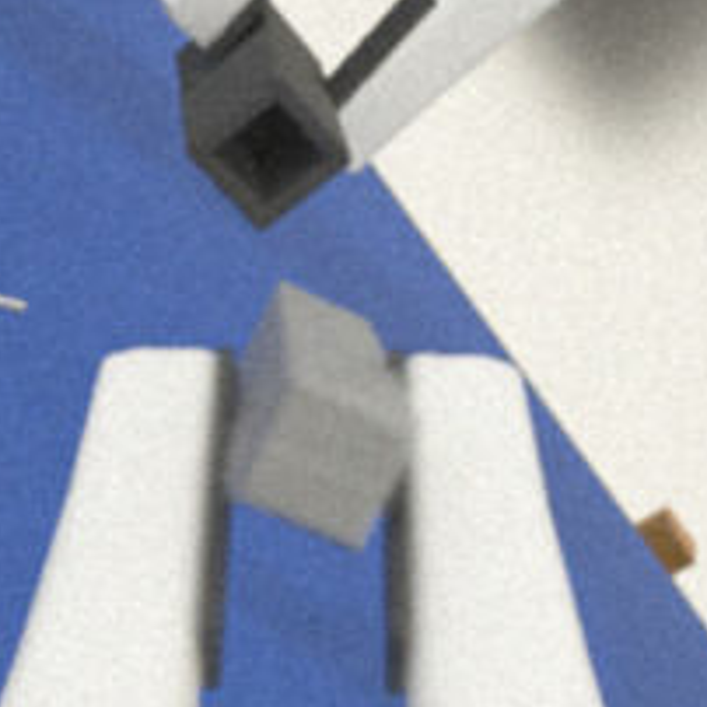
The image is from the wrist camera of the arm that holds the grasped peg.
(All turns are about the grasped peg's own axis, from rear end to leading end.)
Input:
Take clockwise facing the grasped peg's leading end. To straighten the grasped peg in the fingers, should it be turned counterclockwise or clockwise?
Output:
clockwise
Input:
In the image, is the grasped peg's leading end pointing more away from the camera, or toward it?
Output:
away
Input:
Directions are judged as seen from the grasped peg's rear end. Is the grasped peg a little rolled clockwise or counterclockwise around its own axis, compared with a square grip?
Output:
clockwise
